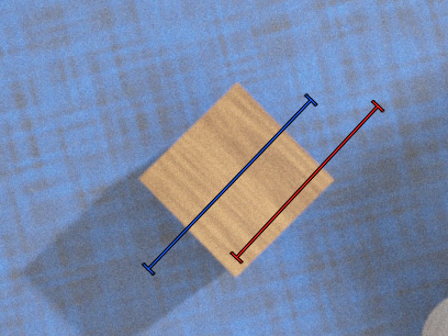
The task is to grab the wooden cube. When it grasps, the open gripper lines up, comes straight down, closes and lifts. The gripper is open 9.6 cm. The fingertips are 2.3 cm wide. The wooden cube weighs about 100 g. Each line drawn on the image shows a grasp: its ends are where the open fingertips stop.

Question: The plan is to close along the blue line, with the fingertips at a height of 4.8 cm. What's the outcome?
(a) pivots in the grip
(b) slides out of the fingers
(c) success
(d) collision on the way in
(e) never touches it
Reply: c
